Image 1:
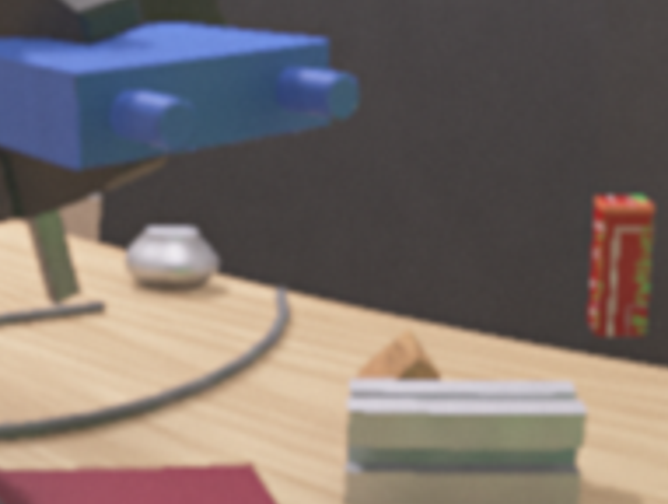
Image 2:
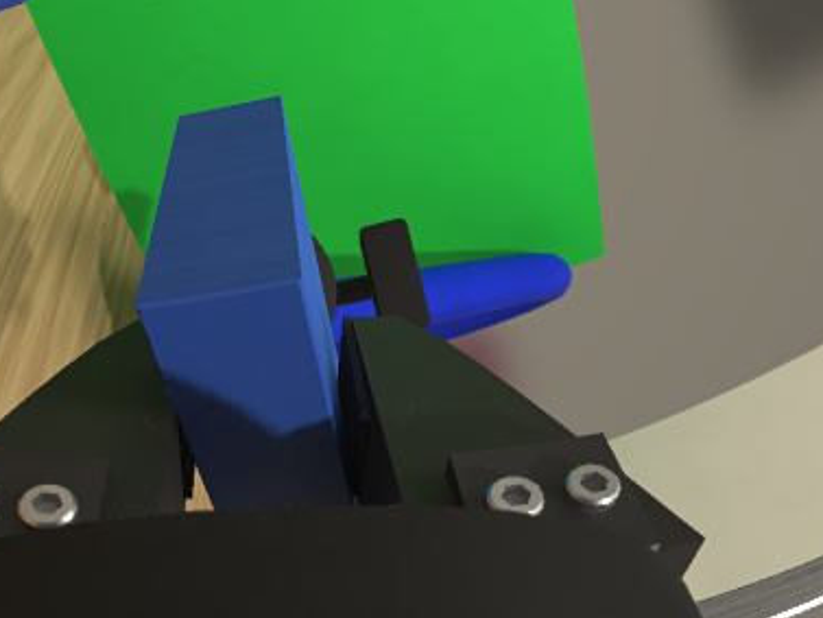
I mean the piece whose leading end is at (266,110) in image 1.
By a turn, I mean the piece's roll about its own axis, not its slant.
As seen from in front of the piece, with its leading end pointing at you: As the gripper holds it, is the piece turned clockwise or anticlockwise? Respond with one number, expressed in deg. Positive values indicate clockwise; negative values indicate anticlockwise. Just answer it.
12

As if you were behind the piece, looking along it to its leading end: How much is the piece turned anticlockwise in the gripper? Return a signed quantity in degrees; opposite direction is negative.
12

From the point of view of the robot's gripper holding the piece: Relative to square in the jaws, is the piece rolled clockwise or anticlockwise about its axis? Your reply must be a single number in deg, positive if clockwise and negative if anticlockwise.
-12
